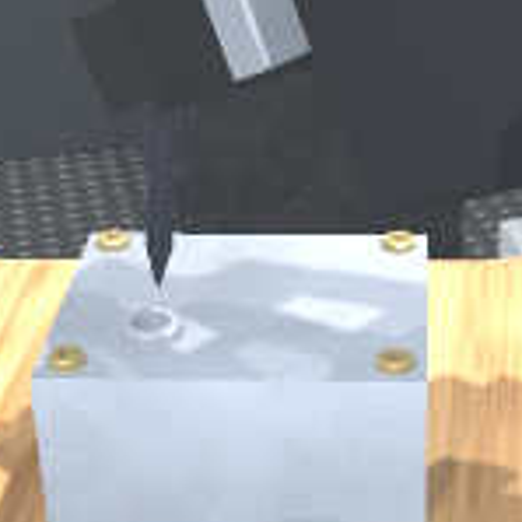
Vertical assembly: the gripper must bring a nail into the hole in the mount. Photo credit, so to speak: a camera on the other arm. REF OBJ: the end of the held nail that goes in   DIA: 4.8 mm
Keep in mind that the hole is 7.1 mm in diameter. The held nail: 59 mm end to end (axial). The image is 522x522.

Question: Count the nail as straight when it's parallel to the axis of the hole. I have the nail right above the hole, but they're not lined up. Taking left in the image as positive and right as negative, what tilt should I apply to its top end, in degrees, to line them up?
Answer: 6°
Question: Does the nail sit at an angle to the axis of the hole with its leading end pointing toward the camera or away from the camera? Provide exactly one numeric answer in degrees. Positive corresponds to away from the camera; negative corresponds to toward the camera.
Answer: -6
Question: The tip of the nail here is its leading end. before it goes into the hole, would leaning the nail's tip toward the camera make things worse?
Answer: yes
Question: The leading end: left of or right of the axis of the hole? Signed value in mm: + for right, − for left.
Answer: 2
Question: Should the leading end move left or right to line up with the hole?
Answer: Left
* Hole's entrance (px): x=150, y=320
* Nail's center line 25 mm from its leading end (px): x=163, y=149
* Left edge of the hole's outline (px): x=131, y=322
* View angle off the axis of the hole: 62°
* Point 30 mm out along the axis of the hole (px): x=137, y=165
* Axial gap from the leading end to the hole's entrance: 7 mm
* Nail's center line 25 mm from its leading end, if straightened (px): x=147, y=154
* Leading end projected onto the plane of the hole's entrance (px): x=160, y=321
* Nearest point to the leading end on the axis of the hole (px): x=147, y=285
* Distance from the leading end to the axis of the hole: 2 mm
